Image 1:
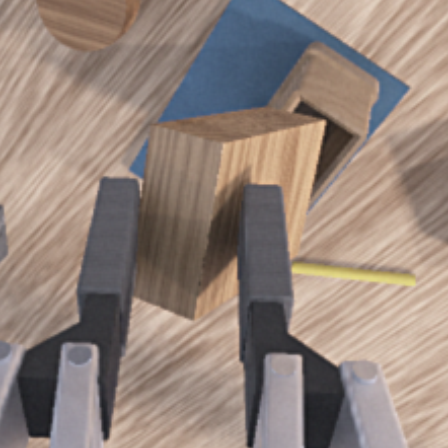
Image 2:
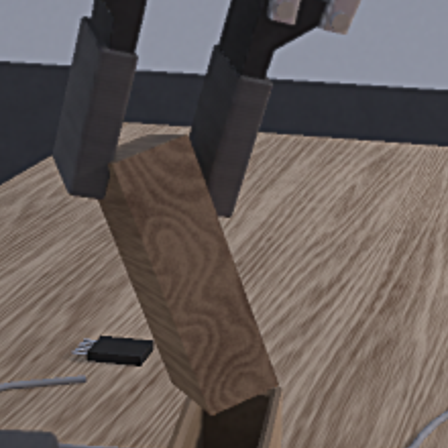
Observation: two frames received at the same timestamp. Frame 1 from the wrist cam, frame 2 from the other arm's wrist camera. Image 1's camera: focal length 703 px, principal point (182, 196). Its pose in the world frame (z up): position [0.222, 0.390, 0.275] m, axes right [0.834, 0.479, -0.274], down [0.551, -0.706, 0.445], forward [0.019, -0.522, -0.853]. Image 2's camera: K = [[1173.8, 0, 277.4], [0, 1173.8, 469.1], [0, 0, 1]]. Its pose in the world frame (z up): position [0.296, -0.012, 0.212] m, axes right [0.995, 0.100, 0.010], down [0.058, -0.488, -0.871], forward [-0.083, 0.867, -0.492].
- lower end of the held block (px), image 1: (282, 181)
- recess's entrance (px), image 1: (287, 170)
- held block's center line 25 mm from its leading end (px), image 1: (250, 193)
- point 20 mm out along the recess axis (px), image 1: (278, 196)
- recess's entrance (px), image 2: (225, 423)
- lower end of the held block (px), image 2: (222, 384)
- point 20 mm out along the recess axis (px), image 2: (224, 359)
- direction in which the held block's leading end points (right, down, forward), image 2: [0.33, 0.87, 0.36]
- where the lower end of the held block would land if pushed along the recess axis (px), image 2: (223, 420)
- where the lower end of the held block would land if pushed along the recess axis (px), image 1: (287, 166)
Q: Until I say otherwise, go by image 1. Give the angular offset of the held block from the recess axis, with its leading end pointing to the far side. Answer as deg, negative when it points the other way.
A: 10.4
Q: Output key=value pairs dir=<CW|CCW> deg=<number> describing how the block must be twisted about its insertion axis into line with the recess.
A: dir=CW deg=26.4
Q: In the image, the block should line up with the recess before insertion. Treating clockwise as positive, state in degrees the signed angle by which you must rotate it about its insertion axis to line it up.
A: +26.4°
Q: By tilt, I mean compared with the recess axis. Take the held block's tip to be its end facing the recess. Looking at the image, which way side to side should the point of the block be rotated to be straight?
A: Left
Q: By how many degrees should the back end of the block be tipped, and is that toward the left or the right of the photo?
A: 18.2°, toward the right.
